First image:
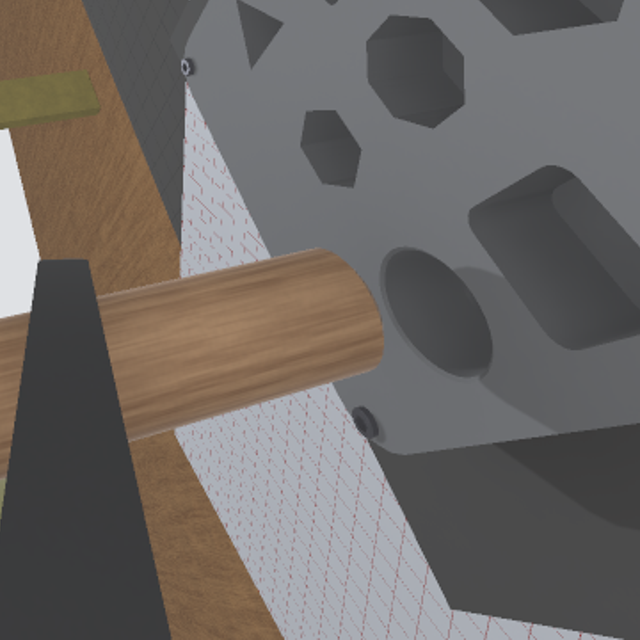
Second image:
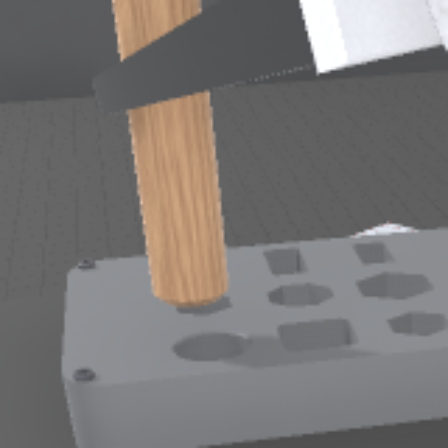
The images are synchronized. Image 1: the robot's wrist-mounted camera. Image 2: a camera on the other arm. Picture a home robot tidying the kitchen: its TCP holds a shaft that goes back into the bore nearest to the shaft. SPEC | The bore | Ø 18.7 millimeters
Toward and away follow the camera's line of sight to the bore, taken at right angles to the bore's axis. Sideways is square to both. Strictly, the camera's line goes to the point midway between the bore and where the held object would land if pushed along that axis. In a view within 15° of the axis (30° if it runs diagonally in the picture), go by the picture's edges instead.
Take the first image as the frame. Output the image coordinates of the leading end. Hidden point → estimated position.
(347, 304)
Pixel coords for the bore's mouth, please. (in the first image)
(430, 311)
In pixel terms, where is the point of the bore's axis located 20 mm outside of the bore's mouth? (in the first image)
(327, 341)
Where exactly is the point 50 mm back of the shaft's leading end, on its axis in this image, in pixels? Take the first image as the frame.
(61, 378)
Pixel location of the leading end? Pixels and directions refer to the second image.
(192, 296)
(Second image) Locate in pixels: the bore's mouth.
(212, 345)
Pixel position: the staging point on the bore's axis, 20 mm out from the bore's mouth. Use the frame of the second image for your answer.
(202, 265)
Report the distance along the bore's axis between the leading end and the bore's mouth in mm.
11.2 mm
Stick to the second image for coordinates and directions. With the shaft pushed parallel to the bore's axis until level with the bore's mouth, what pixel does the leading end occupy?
(197, 340)
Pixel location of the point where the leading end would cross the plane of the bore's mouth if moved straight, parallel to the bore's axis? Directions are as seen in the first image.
(401, 289)
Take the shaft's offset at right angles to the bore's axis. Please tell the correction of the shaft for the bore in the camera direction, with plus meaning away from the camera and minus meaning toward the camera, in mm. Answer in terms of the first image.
-3.7 mm
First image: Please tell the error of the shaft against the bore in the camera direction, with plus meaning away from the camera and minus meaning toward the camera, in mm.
+3.7 mm
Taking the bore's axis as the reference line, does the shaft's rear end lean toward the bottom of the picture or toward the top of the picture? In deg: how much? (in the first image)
Up, 1 deg
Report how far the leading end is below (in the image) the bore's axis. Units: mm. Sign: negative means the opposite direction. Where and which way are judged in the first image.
-4.0
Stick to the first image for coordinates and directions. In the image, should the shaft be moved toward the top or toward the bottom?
Bottom
